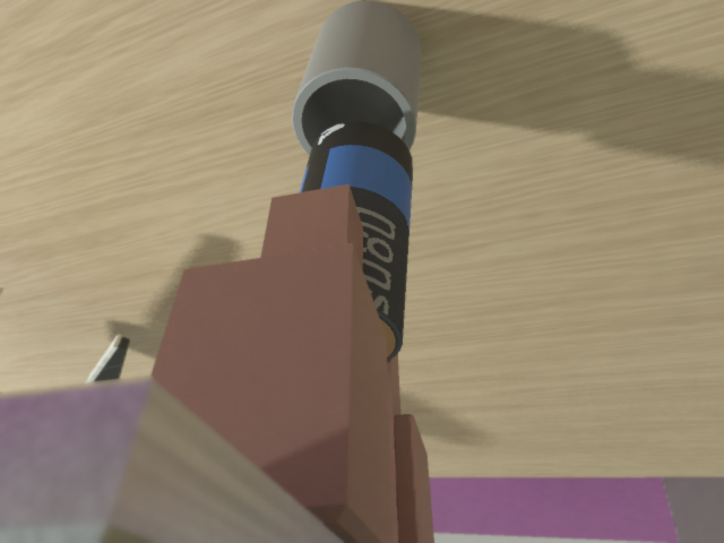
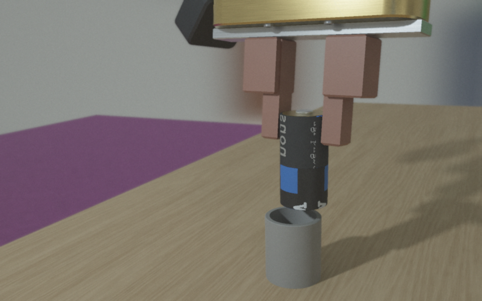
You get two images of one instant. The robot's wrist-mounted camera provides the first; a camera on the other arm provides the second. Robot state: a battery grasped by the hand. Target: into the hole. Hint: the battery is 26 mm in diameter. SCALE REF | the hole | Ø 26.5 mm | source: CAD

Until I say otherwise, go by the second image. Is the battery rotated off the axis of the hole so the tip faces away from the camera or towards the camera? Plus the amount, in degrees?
0 degrees

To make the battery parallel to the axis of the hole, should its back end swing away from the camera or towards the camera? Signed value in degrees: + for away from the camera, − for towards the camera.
0

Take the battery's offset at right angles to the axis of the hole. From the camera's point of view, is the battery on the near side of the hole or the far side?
The near side.

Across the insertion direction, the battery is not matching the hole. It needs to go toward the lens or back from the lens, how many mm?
Back from the lens, 1 mm.

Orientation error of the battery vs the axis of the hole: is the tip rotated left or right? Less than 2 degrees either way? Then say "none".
none

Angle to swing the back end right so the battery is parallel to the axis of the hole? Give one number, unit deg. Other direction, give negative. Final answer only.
0

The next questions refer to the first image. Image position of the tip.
(361, 165)

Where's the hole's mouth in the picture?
(353, 128)

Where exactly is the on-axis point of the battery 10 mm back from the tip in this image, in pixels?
(356, 192)

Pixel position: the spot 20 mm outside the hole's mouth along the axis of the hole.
(342, 180)

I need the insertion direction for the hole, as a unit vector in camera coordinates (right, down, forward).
[0.11, -0.77, 0.62]

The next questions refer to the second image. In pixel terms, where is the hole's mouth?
(293, 215)

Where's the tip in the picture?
(303, 202)

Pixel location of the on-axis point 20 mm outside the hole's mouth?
(293, 181)

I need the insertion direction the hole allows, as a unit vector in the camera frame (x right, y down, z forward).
[0.03, 0.97, 0.23]

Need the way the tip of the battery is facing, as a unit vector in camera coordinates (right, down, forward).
[0.02, 0.98, 0.22]

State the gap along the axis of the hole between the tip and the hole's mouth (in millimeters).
8 mm

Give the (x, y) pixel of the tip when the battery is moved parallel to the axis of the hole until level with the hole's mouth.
(303, 216)

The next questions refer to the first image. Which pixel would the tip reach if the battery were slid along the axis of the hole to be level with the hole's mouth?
(364, 146)
